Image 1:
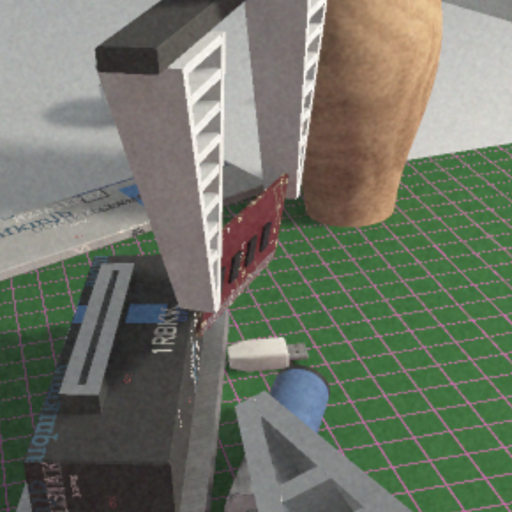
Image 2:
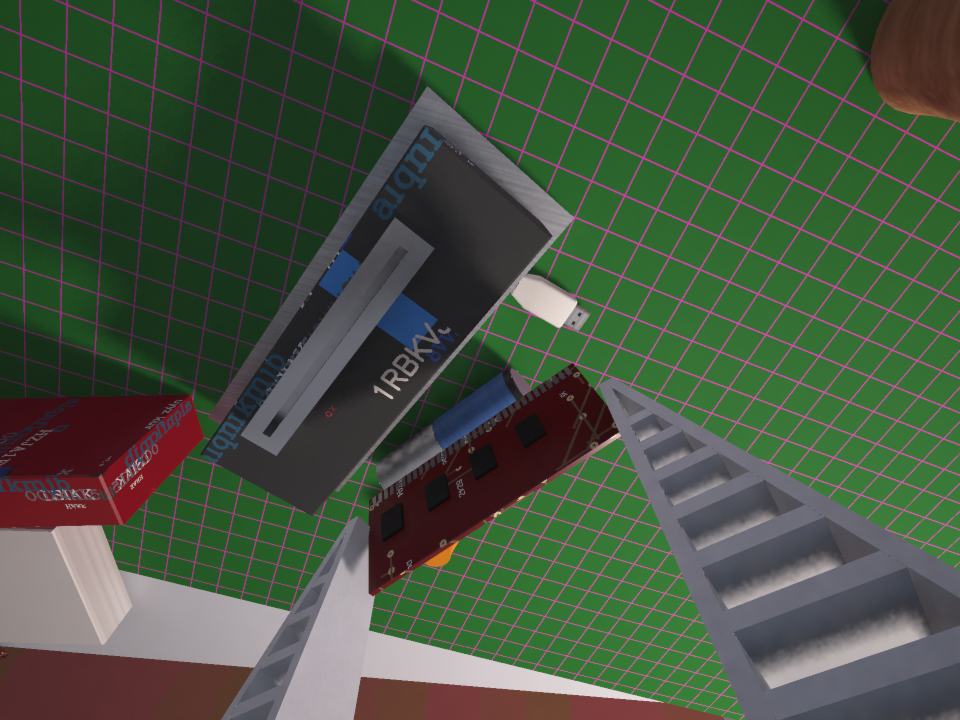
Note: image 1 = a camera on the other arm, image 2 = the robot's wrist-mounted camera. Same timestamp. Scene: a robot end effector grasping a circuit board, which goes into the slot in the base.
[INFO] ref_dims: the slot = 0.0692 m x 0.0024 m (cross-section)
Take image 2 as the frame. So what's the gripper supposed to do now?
Swing the circuit board's back end 11° to the left, pivoting on its leading end. Roll it 17° anticlockwise, as seen from its back end. Shift the circuit board 4.2 cm to the left and 1.0 cm nearer to the camera. Then slide it straight in.
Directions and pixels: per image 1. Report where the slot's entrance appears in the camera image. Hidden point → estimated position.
(100, 322)
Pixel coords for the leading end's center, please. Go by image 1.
(237, 293)
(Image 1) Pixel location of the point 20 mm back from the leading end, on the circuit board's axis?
(247, 234)
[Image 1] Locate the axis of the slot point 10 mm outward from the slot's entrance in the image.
(96, 295)
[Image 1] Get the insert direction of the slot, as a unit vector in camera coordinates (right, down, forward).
[0.12, 0.86, 0.49]
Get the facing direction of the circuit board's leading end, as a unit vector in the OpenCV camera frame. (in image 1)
[-0.07, 0.89, 0.45]
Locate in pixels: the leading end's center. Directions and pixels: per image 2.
(469, 434)
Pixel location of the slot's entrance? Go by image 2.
(328, 350)
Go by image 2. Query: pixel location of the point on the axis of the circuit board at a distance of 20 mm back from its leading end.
(484, 484)
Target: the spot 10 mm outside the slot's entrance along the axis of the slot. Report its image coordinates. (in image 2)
(317, 366)
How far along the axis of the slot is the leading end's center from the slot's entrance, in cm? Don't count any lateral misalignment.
0.6 cm
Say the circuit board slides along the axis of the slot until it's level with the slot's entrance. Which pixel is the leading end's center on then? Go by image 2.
(469, 422)
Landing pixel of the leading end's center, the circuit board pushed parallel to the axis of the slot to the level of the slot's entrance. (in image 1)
(238, 311)
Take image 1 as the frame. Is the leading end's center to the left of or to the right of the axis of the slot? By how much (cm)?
4.4 cm right
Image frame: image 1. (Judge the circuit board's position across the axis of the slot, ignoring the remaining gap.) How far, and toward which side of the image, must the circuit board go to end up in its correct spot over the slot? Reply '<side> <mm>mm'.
left 44mm
